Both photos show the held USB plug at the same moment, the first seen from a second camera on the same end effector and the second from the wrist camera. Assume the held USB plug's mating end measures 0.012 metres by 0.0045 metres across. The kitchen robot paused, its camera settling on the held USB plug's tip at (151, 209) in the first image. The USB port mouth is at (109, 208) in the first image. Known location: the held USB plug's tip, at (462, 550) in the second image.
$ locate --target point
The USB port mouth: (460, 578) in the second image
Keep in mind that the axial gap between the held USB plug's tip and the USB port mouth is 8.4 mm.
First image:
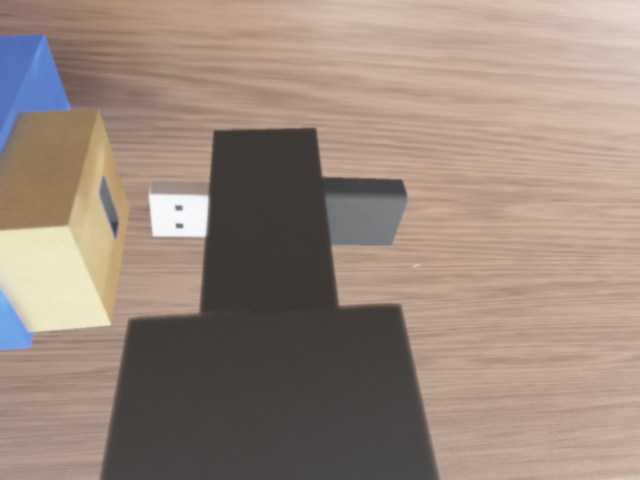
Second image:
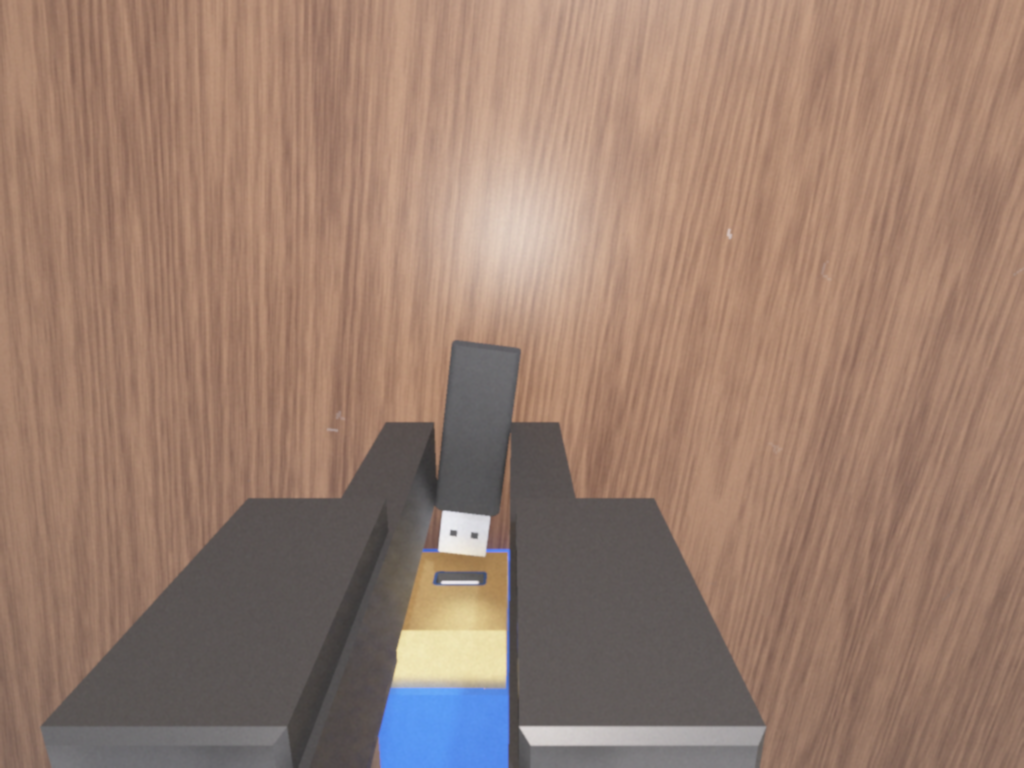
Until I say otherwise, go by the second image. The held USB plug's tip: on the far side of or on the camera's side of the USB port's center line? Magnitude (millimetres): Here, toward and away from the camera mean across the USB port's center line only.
0 mm
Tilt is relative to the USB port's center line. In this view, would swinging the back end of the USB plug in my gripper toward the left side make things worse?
No
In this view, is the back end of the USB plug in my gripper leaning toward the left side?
No
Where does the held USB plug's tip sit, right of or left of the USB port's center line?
Right
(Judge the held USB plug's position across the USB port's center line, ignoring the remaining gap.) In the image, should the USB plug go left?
Yes
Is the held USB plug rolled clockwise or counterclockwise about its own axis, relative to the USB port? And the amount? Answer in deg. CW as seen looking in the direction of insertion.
0°
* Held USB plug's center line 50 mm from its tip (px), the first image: (381, 213)
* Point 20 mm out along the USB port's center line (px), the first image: (207, 202)
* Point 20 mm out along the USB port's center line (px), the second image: (458, 508)
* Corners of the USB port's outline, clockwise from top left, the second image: (437, 573), (484, 573), (483, 583), (435, 583)
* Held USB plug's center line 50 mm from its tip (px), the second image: (485, 360)
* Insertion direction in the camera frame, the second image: [0.00, 0.97, 0.25]
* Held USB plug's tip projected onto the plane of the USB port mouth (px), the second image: (462, 578)
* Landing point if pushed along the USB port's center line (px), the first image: (110, 211)
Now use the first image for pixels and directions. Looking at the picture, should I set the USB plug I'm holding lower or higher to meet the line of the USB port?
higher
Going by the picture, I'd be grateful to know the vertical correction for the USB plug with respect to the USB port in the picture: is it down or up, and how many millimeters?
Up, 1 mm
